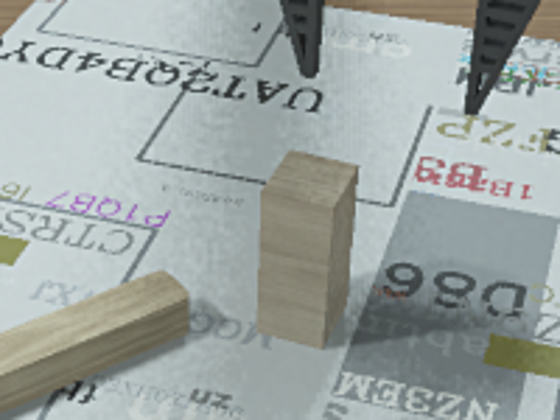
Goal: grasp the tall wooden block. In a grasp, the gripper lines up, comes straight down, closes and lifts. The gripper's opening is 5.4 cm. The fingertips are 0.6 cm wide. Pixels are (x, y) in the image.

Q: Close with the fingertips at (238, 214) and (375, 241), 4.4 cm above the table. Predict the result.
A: It's held firmly, and lifts cleanly.
